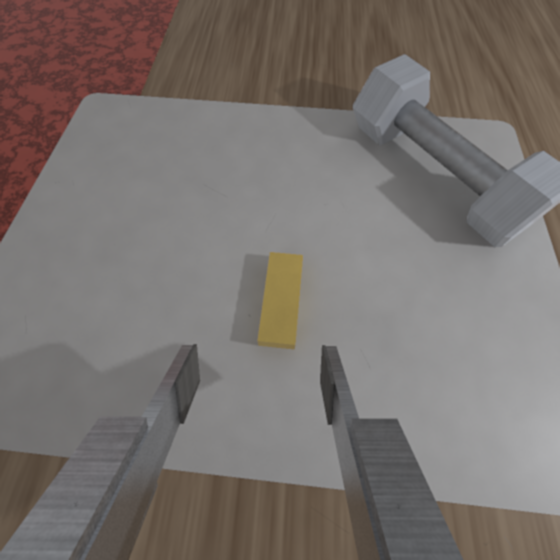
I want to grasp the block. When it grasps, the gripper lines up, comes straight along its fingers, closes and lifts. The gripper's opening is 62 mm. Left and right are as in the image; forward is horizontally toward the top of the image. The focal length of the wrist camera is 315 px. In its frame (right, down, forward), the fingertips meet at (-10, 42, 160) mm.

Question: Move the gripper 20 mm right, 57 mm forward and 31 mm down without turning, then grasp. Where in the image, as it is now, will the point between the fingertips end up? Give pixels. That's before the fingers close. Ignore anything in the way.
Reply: (293, 286)

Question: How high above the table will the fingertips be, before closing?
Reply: 17 mm

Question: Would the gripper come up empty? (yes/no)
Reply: no
